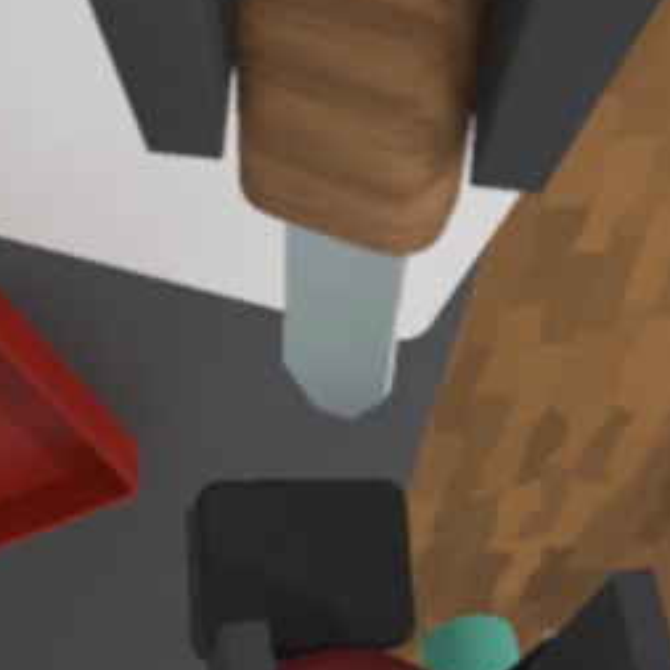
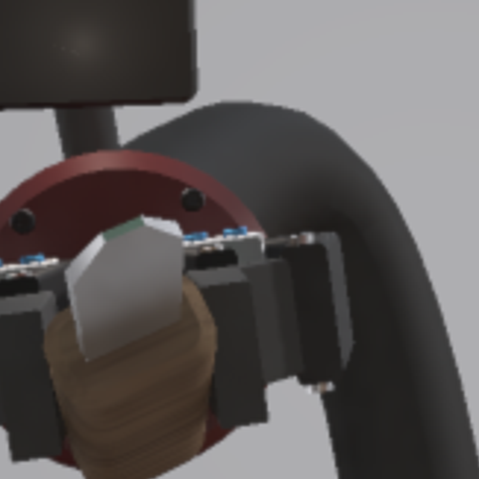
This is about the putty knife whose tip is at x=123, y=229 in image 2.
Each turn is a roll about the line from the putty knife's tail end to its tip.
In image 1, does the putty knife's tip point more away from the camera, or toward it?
Away

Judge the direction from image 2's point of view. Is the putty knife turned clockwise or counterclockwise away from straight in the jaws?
Counterclockwise

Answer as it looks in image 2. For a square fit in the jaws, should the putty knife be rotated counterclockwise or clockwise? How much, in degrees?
Clockwise, 17 degrees

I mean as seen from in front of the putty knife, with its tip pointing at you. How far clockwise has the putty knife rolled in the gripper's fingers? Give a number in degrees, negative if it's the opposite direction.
-17
